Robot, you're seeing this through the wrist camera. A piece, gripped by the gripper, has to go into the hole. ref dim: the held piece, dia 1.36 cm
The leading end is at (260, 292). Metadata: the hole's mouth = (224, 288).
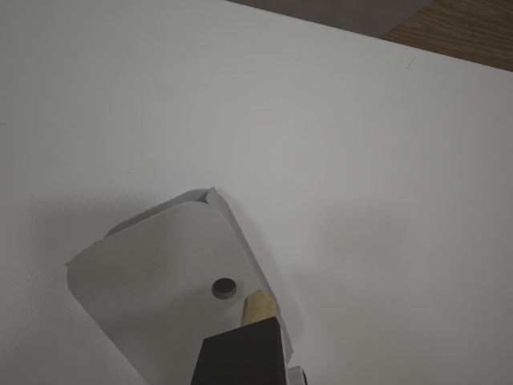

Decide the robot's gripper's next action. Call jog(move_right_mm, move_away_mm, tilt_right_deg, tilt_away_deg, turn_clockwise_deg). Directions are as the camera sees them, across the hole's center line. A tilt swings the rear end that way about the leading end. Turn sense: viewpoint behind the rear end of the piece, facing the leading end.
jog(-17.8, 10.7, 11, 0, 0)
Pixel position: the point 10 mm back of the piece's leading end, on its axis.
(259, 309)
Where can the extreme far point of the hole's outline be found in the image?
(225, 299)
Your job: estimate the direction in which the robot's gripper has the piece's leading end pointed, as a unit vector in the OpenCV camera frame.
[0.06, -0.24, 0.97]
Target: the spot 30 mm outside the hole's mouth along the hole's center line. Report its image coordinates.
(222, 337)
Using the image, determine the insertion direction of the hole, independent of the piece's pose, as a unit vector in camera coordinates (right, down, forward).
[-0.13, -0.23, 0.96]
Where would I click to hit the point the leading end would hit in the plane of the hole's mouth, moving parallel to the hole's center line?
(255, 267)
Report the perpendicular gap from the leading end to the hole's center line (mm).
20.7 mm
